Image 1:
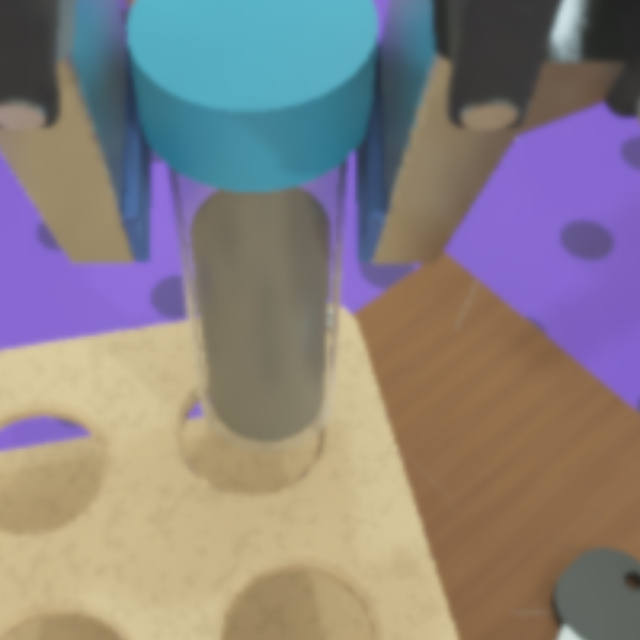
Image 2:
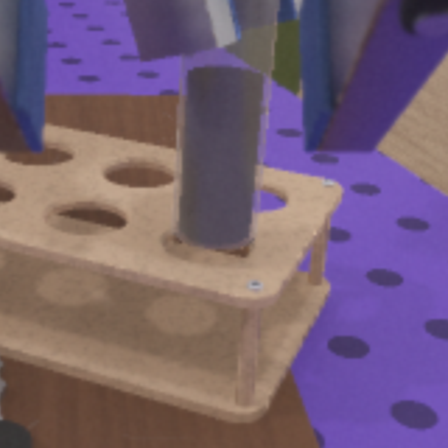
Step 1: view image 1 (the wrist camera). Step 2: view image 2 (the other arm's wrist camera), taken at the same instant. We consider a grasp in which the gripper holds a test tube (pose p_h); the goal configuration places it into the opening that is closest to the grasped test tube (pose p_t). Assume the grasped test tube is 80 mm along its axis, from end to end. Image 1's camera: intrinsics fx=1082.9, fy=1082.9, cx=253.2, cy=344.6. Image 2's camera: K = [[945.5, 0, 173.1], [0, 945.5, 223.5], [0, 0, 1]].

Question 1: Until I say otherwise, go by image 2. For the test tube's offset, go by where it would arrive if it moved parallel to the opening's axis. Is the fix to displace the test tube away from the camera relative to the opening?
Yes

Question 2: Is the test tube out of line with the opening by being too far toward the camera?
Yes

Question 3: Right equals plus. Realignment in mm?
-2 mm

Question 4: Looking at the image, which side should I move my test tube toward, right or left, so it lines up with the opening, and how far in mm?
Left, 2 mm

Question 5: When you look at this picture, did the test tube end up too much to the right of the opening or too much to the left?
right

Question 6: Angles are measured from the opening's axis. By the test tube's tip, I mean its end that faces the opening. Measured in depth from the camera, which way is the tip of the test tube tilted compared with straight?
Toward the camera

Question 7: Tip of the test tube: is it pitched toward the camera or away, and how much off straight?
Toward, 2°

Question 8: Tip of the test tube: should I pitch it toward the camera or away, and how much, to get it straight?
Away, 2°
